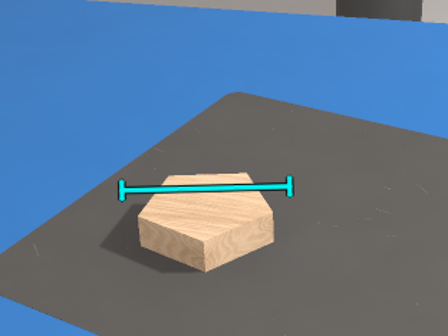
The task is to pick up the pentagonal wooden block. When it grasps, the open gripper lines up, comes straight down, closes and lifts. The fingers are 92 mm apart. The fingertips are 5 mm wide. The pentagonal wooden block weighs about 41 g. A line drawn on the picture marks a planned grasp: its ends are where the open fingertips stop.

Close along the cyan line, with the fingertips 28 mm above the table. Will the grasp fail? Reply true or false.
true
